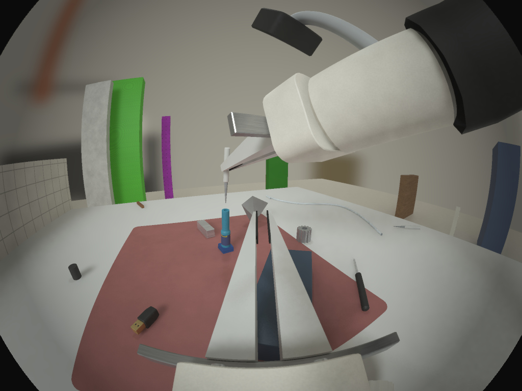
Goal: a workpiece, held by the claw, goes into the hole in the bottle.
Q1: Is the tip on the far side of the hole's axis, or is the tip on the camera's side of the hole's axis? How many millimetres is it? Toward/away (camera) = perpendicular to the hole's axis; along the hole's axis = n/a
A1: Hard to tell from this view: probably between 3 mm to the camera's side and 11 mm to the far side. I'd look again from closer, or from another side.

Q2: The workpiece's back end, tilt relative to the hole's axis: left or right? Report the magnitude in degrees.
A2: 0.0°

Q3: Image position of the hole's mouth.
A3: (225, 210)

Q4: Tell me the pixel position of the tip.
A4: (225, 202)

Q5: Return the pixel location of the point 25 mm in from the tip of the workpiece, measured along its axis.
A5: (226, 185)

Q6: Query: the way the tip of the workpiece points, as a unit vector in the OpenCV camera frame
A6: [-0.08, 0.94, 0.34]

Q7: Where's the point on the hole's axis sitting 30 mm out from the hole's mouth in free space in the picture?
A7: (225, 189)

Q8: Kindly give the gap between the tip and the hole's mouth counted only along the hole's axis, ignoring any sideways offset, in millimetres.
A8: 11

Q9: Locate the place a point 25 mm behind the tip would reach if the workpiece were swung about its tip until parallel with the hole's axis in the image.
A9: (226, 185)

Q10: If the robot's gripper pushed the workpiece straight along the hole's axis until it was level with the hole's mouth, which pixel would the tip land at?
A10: (225, 210)

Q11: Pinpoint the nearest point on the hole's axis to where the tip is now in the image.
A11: (225, 203)
